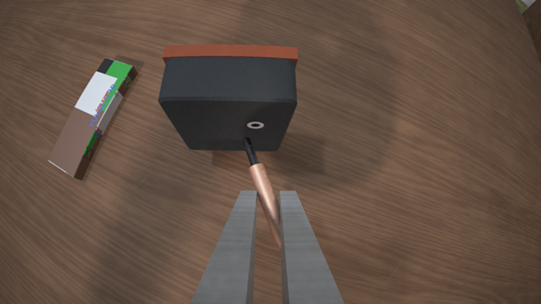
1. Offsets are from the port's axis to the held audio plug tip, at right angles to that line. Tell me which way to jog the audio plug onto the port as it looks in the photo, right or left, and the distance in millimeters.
Right, 4.3 millimeters

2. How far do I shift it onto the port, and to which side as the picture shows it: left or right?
4.3 mm to the right

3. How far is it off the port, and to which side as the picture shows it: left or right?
4.3 mm to the left

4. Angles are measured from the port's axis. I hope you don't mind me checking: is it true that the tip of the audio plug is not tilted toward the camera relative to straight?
Yes

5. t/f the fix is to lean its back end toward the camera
false

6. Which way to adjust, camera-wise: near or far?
Far.

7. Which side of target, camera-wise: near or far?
Near.

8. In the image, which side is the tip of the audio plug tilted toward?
Left
